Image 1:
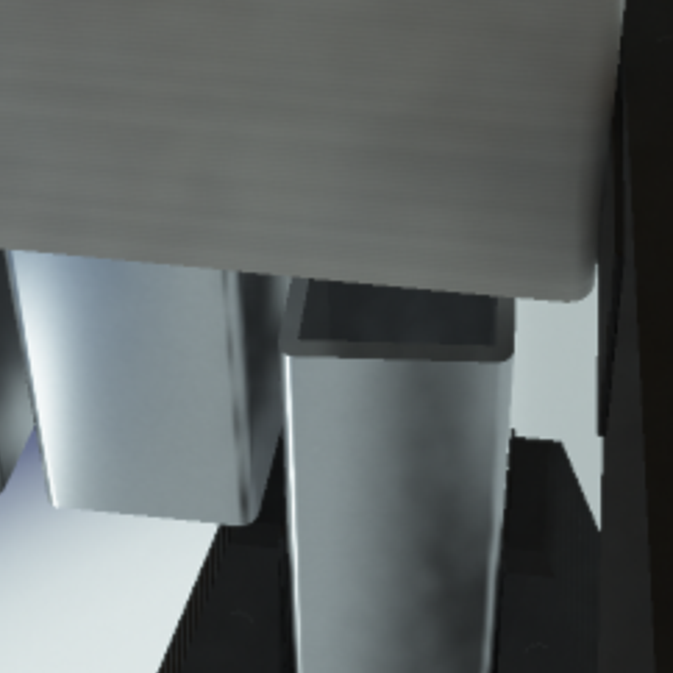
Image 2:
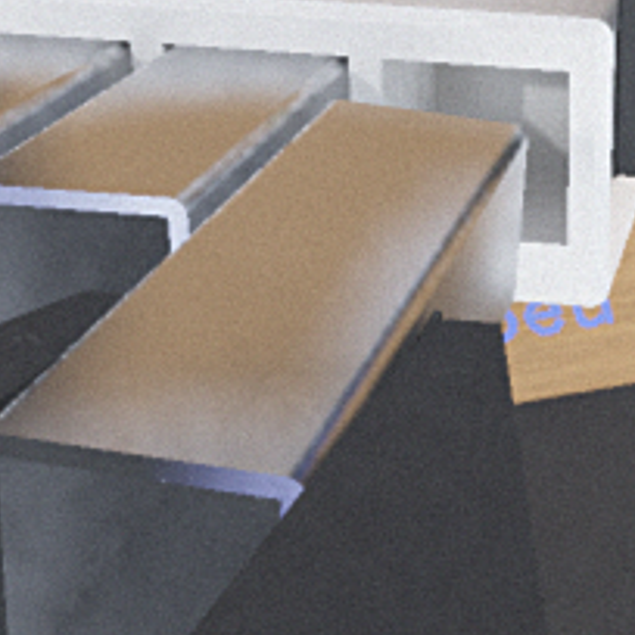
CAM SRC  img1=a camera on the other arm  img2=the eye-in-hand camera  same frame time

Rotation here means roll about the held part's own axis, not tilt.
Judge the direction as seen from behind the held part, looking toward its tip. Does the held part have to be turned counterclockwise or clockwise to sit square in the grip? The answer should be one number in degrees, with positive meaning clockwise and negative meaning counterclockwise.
-4.4
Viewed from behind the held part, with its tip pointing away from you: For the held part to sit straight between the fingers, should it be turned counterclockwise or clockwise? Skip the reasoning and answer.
Counterclockwise
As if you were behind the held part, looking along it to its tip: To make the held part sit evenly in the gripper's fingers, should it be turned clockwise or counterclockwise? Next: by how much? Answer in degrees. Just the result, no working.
Counterclockwise, 4.4 degrees
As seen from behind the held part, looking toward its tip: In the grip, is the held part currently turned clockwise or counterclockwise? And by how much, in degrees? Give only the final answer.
Clockwise, 4.4 degrees
